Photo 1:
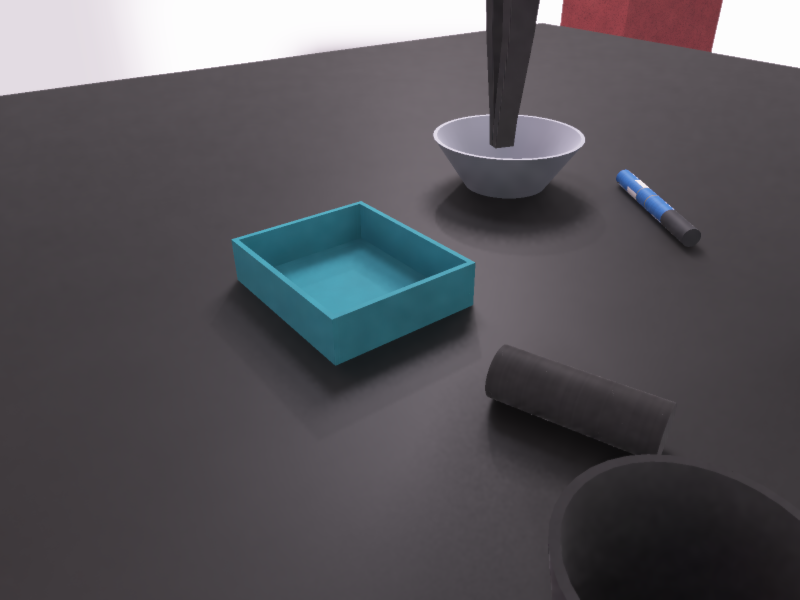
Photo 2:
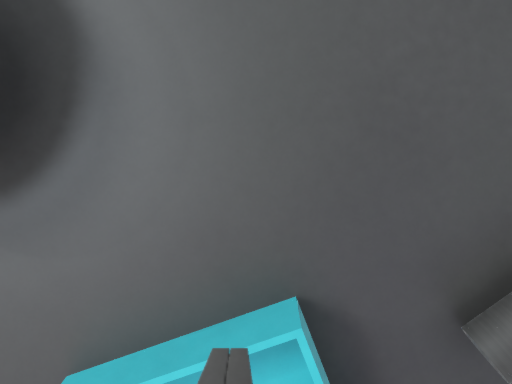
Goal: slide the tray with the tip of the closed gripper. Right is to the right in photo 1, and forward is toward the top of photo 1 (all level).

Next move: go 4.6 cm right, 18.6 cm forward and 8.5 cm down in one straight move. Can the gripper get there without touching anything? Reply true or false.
false
